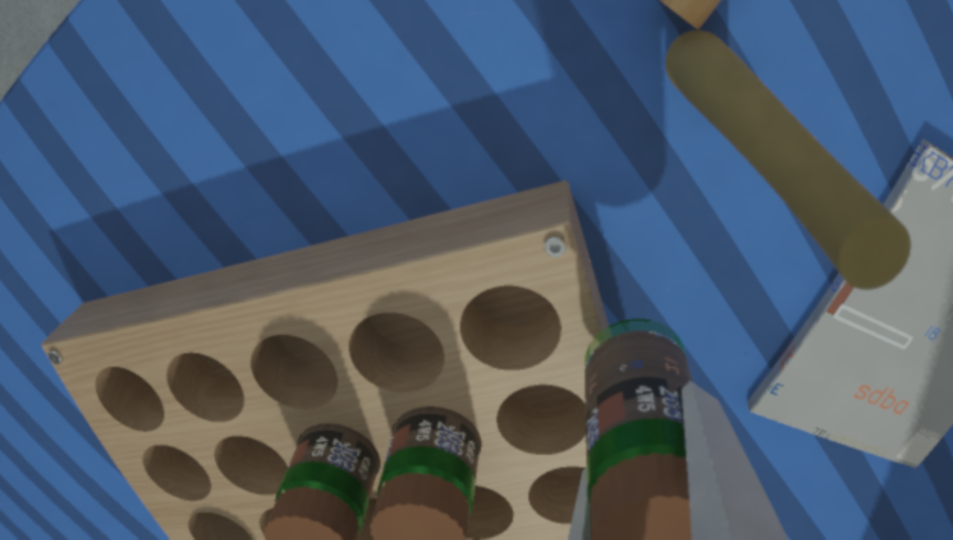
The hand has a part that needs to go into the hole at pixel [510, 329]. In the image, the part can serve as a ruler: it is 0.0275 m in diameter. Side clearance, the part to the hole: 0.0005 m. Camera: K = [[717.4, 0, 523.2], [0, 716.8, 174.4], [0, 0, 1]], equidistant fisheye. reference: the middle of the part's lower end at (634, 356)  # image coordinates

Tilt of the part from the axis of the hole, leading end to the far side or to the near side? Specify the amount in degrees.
near side, 1 degree
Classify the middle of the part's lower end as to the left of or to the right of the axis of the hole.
right
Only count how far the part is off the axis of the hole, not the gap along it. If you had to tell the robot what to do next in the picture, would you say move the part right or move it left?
I'd say move it left.
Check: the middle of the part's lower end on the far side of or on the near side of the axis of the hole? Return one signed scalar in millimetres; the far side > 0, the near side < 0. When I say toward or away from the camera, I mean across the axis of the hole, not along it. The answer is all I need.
+5.6
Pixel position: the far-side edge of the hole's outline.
(514, 370)
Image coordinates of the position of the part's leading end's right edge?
(677, 354)
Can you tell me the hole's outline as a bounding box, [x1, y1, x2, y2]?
[459, 285, 561, 370]
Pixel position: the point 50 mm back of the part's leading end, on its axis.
(650, 488)
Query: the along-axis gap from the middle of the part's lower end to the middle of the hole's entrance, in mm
8.3 mm
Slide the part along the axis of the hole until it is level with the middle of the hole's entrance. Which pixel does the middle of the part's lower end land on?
(631, 340)
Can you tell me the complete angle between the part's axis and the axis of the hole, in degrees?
2 degrees
